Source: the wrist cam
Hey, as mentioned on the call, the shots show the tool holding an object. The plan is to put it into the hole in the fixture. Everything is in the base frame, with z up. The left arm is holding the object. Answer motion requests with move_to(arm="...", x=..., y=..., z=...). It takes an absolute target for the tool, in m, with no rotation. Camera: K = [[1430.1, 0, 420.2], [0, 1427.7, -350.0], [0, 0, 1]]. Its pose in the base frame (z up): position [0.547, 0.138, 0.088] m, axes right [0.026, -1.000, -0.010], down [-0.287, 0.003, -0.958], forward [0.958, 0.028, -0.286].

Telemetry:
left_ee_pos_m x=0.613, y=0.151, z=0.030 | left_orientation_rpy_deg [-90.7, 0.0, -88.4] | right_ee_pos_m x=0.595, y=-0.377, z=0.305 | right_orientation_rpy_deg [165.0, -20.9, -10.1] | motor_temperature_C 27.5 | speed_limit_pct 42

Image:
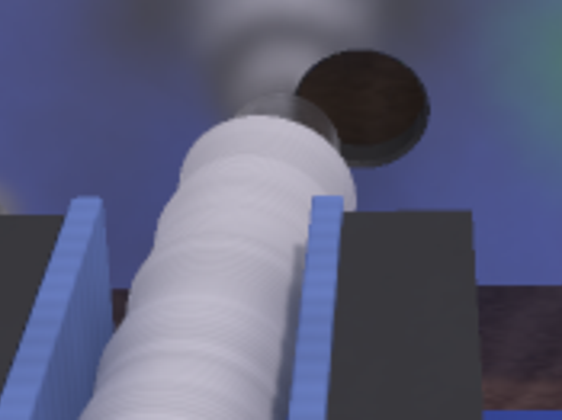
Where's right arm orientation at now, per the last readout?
[165.0, -20.9, -10.1]
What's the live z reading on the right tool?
0.305
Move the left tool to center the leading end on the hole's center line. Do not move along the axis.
move_to(arm="left", x=0.613, y=0.146, z=0.032)
